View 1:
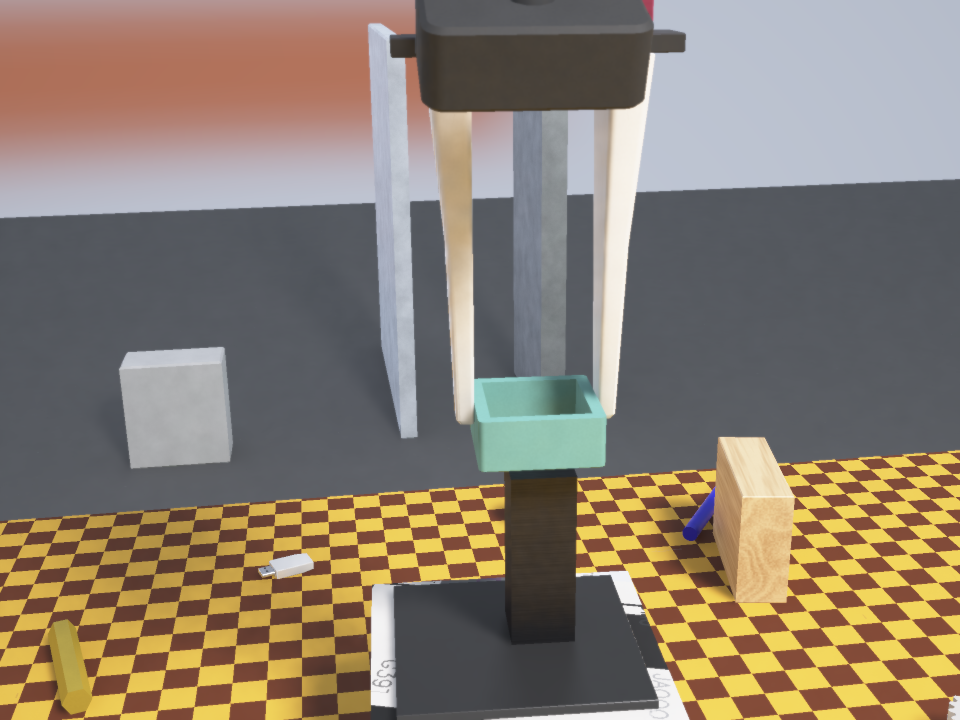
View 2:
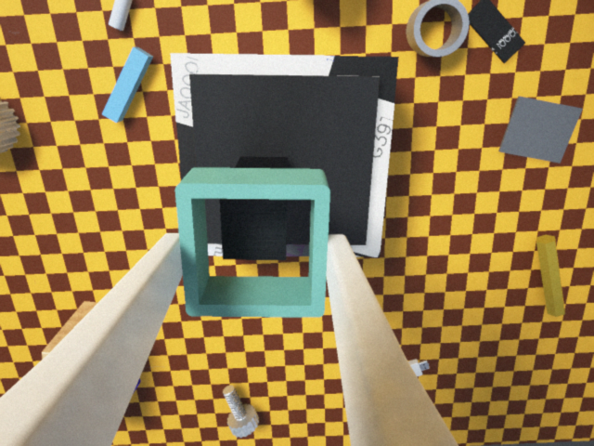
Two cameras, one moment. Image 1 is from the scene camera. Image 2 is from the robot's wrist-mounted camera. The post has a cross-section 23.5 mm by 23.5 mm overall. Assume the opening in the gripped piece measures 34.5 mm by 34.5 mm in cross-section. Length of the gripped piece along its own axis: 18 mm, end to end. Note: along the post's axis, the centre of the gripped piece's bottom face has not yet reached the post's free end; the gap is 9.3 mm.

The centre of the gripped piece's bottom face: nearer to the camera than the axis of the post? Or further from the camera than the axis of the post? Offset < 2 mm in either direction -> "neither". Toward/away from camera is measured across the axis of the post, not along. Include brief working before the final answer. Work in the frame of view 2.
View 2: leading end at (258, 230), post at (253, 230)
View 1: leading end at (534, 445), post at (539, 464)
Let g be the gap along the axis, d the offset away from view 2's camera, and s the offset to the right in view 2
s ≈ 1.6 mm
In view 2 it looks -0.2 mm out along the axis: 0.4 g + 0.92 d - 0.01 s = -0.2
In view 1 it looks 6.9 mm out along the axis: 0.91 g + 0.4 d + 0.02 s = 6.9
Solving: g = 9.4 mm, d = -4.3 mm
Answer: Nearer
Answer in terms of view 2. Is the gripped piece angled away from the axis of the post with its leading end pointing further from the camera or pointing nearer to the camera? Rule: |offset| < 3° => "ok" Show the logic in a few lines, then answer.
If it were straight, the gripped piece would be seen about 23° from end-on
It's seen about 23° from end-on
Its tail end leans 23 - 23 = 0°
Answer: ok
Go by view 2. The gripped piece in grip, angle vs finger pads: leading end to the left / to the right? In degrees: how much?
0°
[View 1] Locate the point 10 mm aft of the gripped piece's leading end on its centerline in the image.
(534, 418)
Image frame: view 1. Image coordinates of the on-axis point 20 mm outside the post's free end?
(540, 412)
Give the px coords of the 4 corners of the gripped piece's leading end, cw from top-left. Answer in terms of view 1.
(469, 425), (584, 420), (606, 467), (479, 472)
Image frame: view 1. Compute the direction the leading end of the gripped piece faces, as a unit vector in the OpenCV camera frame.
[0.01, 0.95, 0.32]
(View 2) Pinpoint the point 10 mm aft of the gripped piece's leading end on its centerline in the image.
(256, 243)
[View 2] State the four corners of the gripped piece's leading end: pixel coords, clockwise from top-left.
(189, 167), (325, 168), (320, 287), (198, 286)
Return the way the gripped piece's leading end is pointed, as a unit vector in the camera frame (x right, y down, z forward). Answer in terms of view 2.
[0.00, -0.35, 0.94]
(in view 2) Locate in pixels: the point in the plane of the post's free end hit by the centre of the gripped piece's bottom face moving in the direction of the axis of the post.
(260, 220)
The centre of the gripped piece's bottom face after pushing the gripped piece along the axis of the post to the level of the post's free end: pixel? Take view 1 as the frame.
(534, 469)
